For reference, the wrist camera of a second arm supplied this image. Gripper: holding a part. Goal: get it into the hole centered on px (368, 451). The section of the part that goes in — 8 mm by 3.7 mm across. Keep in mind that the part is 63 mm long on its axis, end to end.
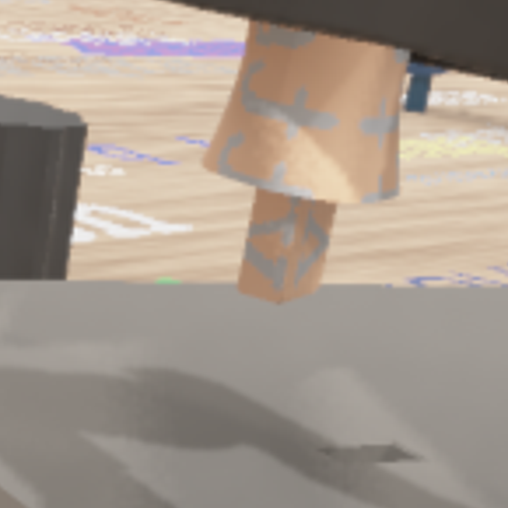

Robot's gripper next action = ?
Roll the part 30.0 degrees clockwise, as seen from its top. Shift the part 9.7 mm right. Then guide it straight in.
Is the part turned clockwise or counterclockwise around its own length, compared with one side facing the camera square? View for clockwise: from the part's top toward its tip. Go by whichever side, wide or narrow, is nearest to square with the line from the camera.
clockwise
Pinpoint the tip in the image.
(278,291)
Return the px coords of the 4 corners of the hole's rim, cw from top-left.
(312,444), (392,441), (424,458), (344,463)
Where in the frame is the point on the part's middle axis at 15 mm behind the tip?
(318,94)
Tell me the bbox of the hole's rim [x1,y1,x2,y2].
[312, 441, 424, 463]
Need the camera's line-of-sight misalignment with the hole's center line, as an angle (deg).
73.6 degrees
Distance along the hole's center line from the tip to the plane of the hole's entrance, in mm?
11.3 mm
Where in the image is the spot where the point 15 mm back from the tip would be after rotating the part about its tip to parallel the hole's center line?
(316,93)
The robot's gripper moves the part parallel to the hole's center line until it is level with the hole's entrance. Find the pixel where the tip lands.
(251,428)
